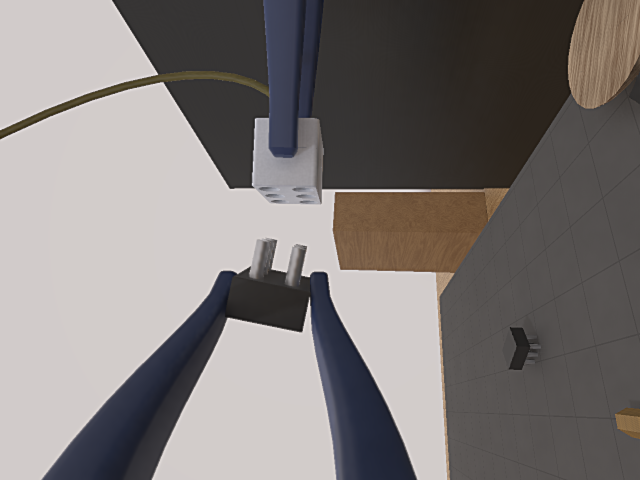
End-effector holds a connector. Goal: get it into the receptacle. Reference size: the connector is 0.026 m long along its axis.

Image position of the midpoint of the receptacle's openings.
(290, 196)

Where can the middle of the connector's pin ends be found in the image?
(284, 243)

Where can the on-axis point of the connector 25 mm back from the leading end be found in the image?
(270, 310)

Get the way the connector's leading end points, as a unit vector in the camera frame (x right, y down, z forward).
[0.21, -0.98, -0.02]

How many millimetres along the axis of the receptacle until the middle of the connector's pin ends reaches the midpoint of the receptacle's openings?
19 mm

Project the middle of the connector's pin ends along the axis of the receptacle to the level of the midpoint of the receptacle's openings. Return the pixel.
(286, 192)

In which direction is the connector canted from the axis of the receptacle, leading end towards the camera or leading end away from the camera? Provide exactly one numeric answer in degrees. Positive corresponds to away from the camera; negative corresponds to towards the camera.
-7

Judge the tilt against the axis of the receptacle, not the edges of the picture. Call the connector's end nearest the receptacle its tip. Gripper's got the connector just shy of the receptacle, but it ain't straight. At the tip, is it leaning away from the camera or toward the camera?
Toward

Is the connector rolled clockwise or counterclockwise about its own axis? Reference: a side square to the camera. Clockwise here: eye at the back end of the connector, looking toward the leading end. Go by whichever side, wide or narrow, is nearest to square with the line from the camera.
counterclockwise

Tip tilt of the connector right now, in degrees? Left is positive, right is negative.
-10°

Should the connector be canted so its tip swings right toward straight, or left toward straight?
Left

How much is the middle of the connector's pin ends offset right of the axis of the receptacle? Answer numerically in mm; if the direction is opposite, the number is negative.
-2

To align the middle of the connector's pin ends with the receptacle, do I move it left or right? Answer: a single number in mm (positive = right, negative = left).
2

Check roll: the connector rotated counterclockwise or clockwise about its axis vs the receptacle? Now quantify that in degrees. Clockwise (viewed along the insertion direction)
clockwise, 5°

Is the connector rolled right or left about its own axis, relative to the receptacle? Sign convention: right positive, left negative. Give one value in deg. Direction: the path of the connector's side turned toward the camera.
5

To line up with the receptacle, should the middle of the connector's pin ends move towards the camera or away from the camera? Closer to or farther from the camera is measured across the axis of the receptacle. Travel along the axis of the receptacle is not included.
away

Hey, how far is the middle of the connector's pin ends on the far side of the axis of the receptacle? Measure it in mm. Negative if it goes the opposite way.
-8
